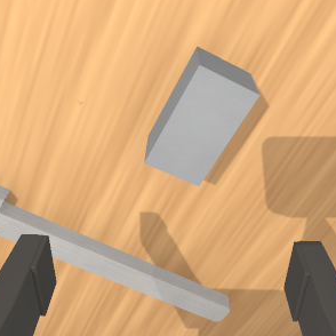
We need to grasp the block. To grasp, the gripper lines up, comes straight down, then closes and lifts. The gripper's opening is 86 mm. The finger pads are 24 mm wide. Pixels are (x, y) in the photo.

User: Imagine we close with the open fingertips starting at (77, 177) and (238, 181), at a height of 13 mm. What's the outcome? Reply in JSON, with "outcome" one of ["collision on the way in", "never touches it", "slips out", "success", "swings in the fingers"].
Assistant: {"outcome": "slips out"}
